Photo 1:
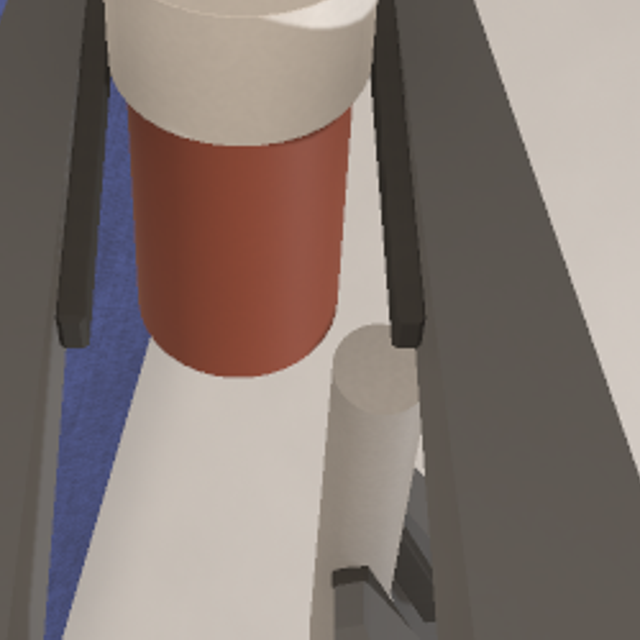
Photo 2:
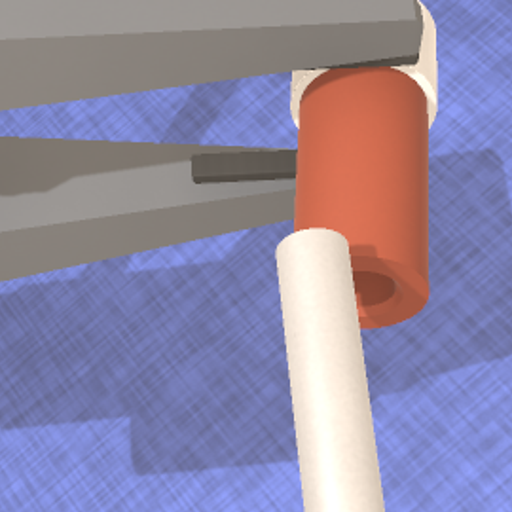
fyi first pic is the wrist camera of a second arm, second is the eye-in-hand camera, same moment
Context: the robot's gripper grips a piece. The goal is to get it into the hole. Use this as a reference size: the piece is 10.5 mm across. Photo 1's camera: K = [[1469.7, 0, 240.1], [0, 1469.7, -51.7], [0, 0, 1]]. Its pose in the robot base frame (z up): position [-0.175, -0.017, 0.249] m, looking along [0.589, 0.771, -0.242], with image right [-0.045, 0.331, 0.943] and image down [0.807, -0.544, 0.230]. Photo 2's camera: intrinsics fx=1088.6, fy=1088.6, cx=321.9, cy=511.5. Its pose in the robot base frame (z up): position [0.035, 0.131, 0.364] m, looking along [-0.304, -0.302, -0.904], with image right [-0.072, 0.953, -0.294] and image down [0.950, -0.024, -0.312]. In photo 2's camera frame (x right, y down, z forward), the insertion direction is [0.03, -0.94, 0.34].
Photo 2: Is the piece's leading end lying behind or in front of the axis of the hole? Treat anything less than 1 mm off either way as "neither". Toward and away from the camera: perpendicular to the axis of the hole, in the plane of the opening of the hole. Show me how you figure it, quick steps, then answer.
Photo 2: tip at (312, 250), hole at (360, 294)
Photo 1: tip at (381, 368), hole at (238, 293)
Let g be the gap along the axis, d the offset away from photo 2's camera, and s the offset to the right in photo 2
s ≈ -7.4 mm
In photo 2 it looks -6.2 mm out along the axis: 0.86 g + 0.52 d + 0.01 s = -6.2
In photo 1 it looks 15.3 mm across the axis (right is positive): -1.0 d + 0.03 s = 15.3
Solving: g = 2.3 mm, d = -15.5 mm
So: in front

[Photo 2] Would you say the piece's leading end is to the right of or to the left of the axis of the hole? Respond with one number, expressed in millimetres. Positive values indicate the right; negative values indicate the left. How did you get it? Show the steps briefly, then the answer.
Tip at (312, 250), hole at (360, 294)
Gap along the axis ≈ 2.3 mm
Pushed straight in, it lands at (312, 236)
Its miss has a component of 48.9 px to the left
Scale that way ≈ 6.63 px/mm
Offset = 48.9 / 6.63 = 7.4 mm
So: -7.4

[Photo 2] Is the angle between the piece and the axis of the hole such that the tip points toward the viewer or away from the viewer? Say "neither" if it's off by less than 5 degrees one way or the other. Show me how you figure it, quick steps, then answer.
If it were straight, the piece would be seen about 57° from end-on
It's seen about 57° from end-on
Its rear end leans 57 - 57 = 0°
So: neither

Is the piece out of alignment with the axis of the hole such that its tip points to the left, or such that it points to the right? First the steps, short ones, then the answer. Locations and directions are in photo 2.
Tip at (312, 250)
30 mm back along its center line: (335, 440)
If it were straight, that would be at (305, 442)
The difference has a component of 30.7 px to the right
At about 7.46 px/mm, that's 30.7 / 7.46 = 4.1 mm
Its rear end leans asin(4.1 / 30) = 8° that way, so its tip points to the left
So: left
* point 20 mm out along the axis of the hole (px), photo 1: (237, 401)
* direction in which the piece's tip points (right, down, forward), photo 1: [0.00, -0.69, -0.72]
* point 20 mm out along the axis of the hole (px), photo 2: (357, 410)
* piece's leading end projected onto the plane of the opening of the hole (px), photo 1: (383, 355)
